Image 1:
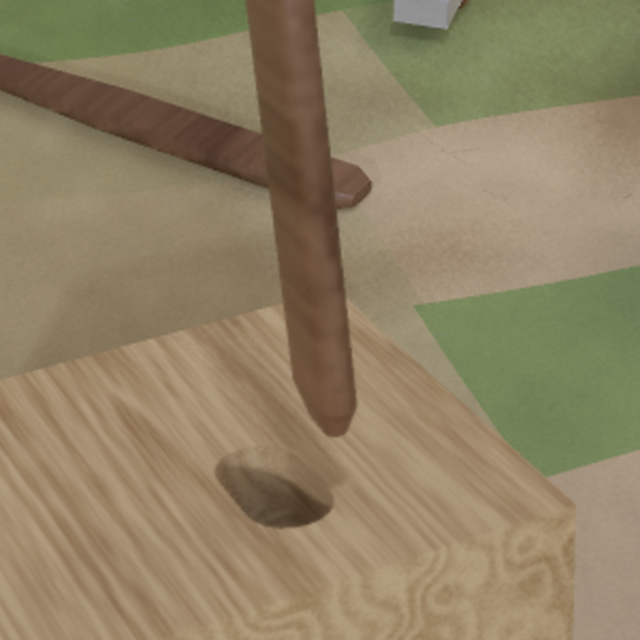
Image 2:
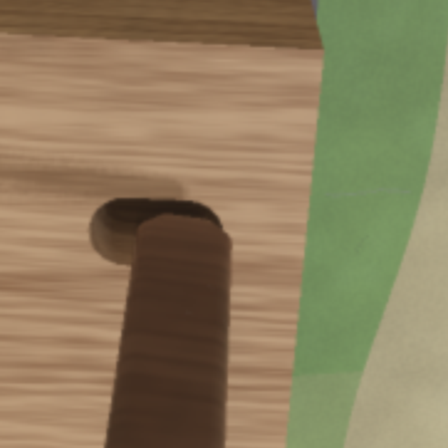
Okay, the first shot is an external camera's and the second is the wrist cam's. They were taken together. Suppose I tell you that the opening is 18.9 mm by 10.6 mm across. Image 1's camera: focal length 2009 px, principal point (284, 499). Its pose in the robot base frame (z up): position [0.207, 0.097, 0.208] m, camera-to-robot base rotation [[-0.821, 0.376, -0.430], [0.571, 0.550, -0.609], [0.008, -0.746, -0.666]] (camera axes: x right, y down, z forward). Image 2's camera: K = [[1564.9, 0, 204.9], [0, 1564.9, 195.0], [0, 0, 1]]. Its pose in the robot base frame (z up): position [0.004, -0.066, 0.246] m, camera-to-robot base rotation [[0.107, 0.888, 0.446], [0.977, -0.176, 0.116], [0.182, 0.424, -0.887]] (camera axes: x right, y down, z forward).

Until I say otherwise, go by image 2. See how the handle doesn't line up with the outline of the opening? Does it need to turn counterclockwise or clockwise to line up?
counterclockwise
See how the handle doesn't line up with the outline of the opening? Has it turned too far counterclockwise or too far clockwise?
clockwise
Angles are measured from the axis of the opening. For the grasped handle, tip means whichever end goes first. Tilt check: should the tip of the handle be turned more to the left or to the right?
left
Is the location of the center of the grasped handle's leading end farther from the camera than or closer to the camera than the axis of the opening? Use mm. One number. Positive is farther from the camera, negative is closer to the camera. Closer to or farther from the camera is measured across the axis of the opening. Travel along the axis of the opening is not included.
-5.6
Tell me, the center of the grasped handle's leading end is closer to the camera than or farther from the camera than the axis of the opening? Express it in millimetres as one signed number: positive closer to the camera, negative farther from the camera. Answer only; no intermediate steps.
5.6
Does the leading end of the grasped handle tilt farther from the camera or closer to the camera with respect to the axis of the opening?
Closer
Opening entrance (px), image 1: (273, 485)
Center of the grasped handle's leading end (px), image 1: (328, 422)
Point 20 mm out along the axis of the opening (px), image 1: (261, 336)
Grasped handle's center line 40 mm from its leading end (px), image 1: (289, 89)
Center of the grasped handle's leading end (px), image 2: (185, 225)
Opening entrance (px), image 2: (155, 233)
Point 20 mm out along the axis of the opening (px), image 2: (154, 302)
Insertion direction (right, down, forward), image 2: [-0.02, -0.42, 0.91]
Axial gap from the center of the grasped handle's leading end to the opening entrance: 8.9 mm
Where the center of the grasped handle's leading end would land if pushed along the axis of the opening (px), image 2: (185, 197)
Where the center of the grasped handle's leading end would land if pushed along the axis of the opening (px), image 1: (331, 487)
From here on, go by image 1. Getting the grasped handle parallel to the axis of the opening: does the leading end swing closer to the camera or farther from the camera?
Farther
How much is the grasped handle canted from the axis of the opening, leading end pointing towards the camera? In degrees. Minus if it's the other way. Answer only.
2
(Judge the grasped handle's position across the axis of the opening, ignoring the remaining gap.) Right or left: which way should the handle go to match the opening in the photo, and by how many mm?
Left, 6.8 mm
